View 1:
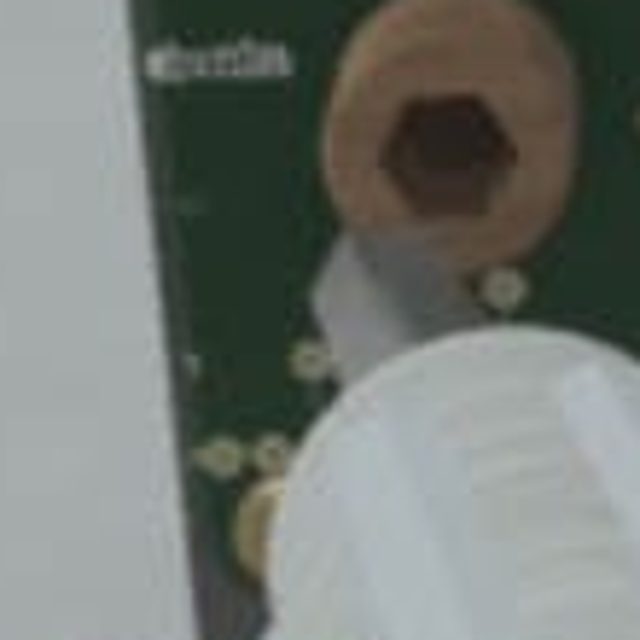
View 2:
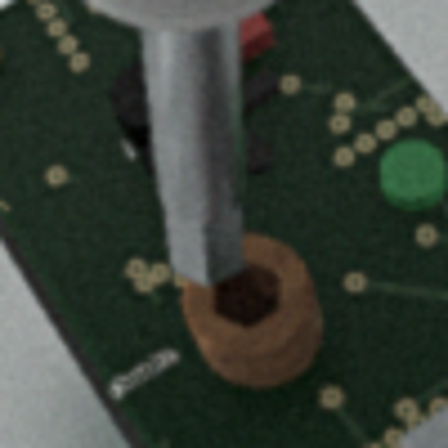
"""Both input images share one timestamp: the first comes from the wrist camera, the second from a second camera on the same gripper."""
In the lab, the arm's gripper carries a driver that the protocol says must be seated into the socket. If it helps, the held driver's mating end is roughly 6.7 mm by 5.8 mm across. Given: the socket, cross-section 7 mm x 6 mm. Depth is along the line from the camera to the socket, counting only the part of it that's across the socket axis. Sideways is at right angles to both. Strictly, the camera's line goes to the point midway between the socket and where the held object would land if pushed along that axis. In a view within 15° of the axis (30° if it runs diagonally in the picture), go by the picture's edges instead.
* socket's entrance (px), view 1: (448,157)
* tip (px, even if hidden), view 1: (385,288)
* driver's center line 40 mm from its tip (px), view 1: (507,566)
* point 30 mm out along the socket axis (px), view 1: (408,380)
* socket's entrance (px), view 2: (246,294)
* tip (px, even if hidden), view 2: (208,254)
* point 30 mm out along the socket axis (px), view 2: (190,151)
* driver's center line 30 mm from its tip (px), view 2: (189,22)
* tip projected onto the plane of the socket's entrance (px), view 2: (235,316)
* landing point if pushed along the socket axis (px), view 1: (407,184)
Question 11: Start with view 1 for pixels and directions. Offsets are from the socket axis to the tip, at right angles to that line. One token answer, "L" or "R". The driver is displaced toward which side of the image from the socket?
L
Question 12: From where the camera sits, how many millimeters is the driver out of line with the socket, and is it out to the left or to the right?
1.6 mm, to the left
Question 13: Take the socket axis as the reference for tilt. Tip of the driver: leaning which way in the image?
Left
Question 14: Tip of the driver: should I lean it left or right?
Right.
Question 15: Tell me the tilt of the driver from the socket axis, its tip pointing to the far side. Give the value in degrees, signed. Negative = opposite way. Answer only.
7
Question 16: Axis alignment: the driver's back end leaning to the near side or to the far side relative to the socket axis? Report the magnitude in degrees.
near side, 7°
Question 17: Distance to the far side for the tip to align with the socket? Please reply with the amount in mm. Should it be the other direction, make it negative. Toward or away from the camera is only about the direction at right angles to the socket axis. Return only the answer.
-1.7
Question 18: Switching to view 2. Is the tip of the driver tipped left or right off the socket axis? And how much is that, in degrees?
left, 9°
